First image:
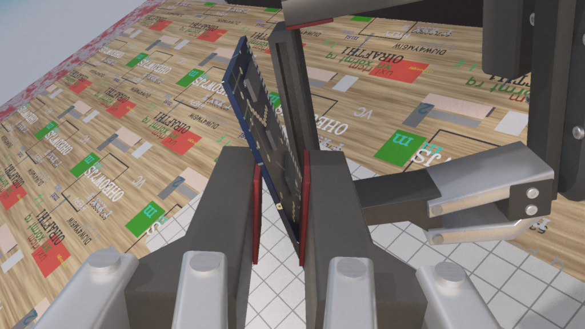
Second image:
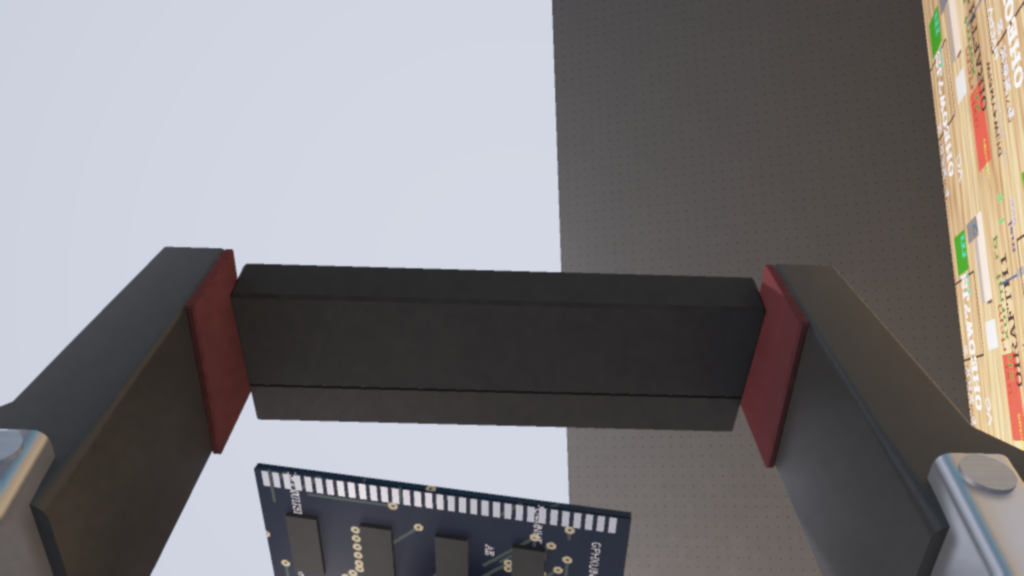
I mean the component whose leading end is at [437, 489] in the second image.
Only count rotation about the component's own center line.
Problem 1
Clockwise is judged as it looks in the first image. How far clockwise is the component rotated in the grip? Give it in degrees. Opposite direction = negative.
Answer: -22
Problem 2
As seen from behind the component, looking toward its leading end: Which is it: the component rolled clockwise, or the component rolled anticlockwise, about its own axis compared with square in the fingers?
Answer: anticlockwise
